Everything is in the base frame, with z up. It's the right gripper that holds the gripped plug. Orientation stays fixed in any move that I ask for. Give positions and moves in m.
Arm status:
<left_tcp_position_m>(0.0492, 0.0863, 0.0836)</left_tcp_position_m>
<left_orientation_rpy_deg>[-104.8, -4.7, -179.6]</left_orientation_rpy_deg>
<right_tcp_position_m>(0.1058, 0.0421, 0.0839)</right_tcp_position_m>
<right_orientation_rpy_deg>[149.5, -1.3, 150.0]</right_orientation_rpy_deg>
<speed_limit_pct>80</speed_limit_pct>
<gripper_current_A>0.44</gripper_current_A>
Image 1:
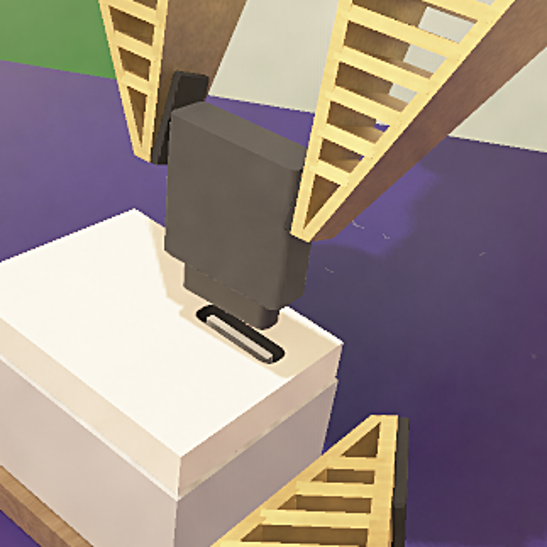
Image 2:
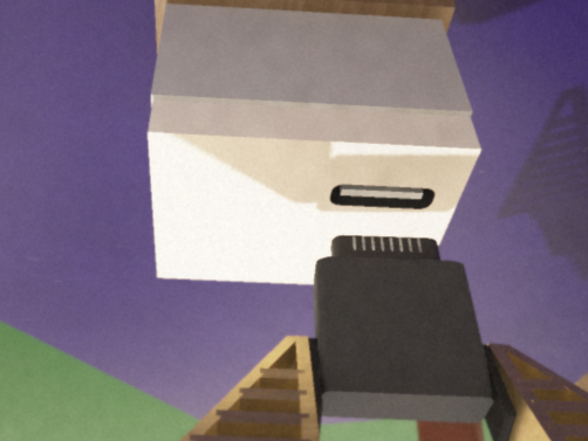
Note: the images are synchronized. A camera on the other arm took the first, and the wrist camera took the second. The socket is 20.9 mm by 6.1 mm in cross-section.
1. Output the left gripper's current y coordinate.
0.0863 m
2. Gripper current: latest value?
0.44 A
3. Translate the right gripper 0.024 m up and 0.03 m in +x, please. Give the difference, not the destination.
(0.0300, 0.0000, 0.0240)
